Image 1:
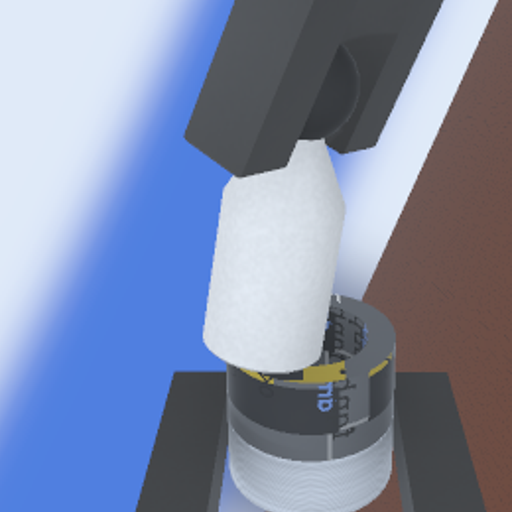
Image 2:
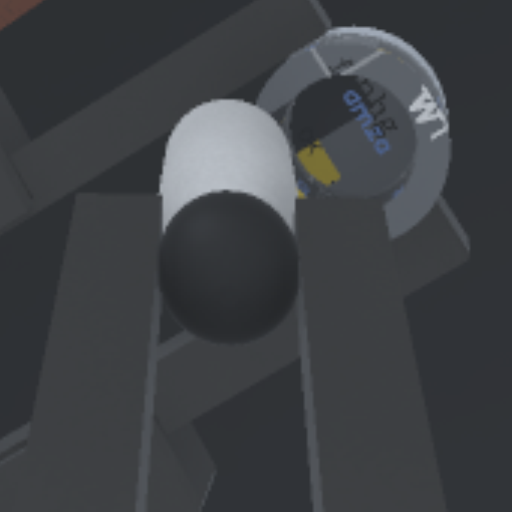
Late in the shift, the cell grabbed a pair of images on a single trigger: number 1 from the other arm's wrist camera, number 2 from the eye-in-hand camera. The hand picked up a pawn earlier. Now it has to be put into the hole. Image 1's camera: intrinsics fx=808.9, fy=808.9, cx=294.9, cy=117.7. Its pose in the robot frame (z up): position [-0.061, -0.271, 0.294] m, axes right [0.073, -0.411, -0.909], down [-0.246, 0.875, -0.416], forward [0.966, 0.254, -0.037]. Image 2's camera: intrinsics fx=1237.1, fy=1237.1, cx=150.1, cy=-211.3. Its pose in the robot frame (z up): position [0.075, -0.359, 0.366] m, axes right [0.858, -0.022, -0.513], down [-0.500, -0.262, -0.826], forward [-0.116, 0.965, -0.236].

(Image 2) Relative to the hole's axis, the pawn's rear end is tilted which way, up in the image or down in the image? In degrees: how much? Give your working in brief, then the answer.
Leading end at (228, 161)
30 mm back along its center line: (228, 242)
If it were straight, that would be at (184, 216)
The difference has a component of 24.1 px down in the image
At about 9.43 px/mm, that's 24.1 / 9.43 = 2.6 mm
Its rear end leans asin(2.6 / 30) = 5° that way, so its leading end points up in the image
=> 5 degrees down
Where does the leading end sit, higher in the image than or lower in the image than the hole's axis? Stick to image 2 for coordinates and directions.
Lower
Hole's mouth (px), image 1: (310, 333)
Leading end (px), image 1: (262, 344)
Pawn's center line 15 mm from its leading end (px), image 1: (277, 243)
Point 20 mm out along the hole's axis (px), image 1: (310, 215)
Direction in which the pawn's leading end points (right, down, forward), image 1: [-0.15, 0.97, 0.19]
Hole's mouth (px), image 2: (347, 143)
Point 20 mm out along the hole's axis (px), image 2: (337, 175)
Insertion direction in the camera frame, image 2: [0.22, 0.09, 0.97]
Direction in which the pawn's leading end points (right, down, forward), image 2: [0.06, 0.01, 1.00]
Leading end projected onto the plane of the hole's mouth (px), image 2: (235, 151)
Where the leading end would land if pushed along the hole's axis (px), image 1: (262, 384)
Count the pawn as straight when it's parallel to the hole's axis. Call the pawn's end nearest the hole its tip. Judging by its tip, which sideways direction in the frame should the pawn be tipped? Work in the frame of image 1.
Right
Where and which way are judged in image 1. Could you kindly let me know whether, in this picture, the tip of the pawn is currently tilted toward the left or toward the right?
The tip is tilted toward the left.
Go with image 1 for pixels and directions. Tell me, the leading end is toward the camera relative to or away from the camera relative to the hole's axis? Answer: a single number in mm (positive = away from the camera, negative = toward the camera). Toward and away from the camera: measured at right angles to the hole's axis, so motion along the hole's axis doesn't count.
-13.7
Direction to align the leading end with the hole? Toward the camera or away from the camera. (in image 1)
Away
